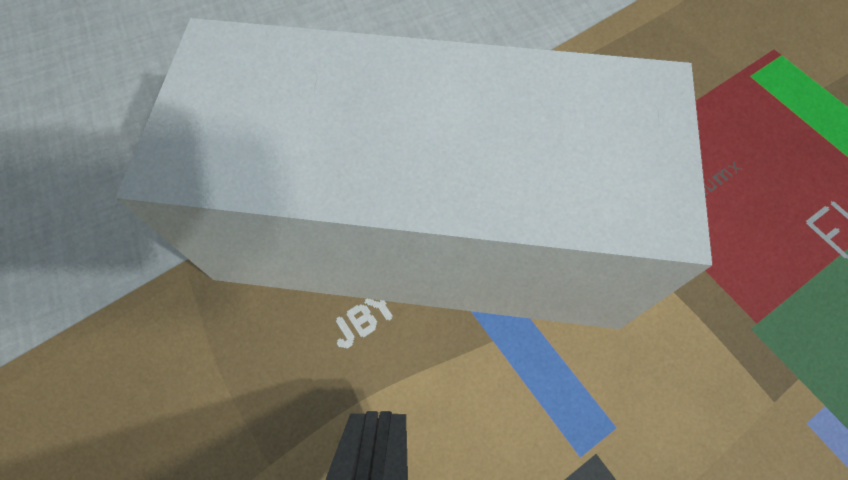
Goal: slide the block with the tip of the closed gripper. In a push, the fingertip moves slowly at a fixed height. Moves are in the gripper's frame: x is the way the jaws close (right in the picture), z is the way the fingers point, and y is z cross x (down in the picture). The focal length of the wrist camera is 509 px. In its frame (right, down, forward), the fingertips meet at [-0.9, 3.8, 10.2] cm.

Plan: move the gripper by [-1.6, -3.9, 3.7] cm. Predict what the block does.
It slides, and turns clockwise by about 25° (seen from above).

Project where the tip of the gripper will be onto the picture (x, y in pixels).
[322, 193]

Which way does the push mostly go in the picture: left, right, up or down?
up
